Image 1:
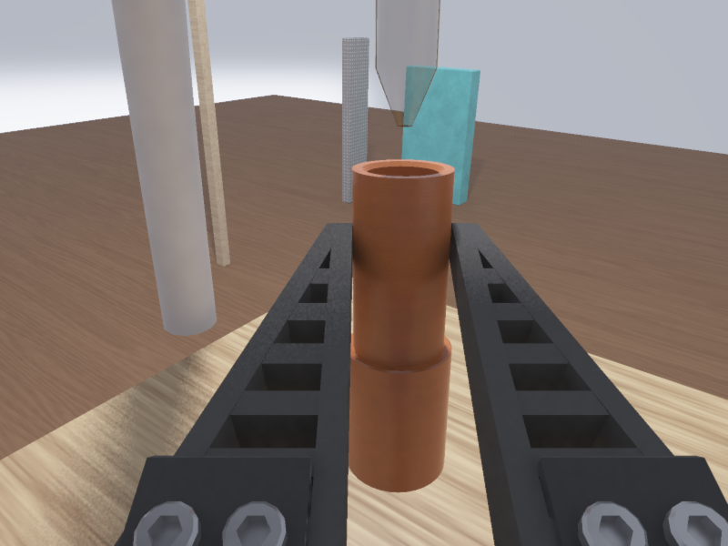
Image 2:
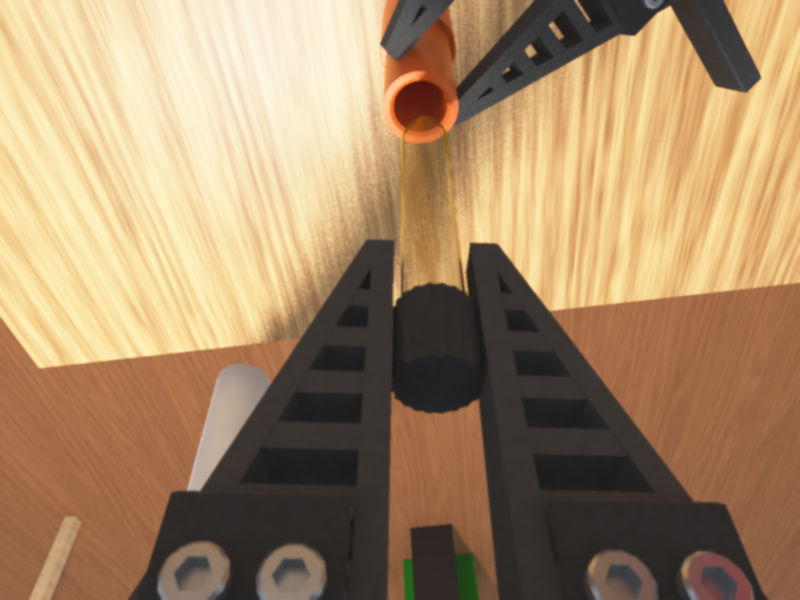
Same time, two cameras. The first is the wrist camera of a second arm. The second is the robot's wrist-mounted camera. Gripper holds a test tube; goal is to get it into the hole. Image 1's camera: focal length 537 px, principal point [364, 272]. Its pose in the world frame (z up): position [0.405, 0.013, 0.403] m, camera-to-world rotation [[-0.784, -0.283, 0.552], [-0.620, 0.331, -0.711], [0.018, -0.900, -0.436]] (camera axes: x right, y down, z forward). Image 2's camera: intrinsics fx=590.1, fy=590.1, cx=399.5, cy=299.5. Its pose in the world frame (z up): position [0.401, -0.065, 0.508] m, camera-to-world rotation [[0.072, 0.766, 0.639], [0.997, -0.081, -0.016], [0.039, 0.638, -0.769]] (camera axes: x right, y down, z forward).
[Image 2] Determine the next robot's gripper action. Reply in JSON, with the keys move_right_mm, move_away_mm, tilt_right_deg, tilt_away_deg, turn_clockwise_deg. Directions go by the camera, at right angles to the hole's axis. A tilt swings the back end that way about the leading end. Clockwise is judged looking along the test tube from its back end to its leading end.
{"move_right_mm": -0.6, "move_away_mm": 0.5, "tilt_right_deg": 0, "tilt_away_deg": 0, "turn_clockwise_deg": 0}
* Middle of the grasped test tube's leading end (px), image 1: [404, 126]
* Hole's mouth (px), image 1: [403, 168]
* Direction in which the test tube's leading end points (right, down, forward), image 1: [0.00, 0.93, 0.36]
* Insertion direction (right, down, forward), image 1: [0.00, 0.93, 0.36]
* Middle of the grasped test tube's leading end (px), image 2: [423, 120]
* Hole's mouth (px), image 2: [420, 108]
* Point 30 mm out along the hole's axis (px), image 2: [423, 182]
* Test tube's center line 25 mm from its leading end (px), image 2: [427, 184]
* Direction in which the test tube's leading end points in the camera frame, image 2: [0.01, -0.69, 0.73]
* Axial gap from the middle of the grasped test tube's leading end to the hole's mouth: 6.8 mm
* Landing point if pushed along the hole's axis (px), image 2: [423, 106]
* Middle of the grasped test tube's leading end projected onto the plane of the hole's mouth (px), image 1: [403, 169]
